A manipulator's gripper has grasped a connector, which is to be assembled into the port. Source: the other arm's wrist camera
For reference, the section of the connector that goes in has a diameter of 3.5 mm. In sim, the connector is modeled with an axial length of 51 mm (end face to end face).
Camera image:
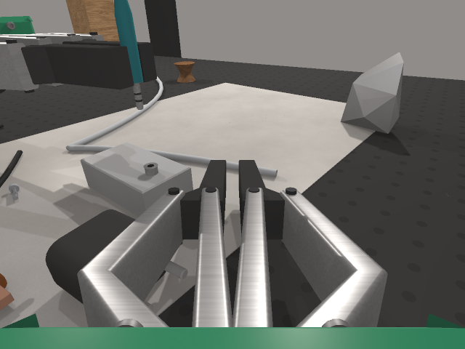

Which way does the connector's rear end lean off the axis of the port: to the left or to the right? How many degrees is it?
0°
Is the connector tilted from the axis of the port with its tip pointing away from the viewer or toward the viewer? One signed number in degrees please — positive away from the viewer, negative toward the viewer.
0
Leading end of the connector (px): (140, 109)
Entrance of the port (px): (150, 165)
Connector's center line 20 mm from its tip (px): (133, 69)
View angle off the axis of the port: 64°
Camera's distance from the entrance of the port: 17.7 cm
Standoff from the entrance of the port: 33.6 mm
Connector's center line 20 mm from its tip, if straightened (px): (133, 69)
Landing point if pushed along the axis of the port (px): (150, 165)
